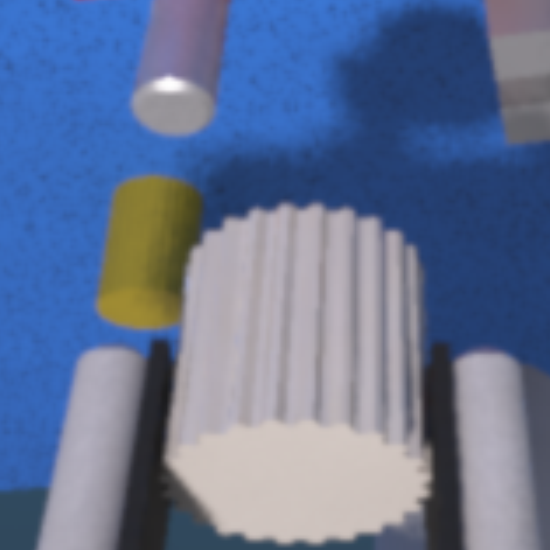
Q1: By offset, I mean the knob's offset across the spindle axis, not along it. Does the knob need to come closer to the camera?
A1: Yes.

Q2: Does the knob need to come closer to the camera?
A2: Yes.

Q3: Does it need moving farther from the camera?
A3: No.

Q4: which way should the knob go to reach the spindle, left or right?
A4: left

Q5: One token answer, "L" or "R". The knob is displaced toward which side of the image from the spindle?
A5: R
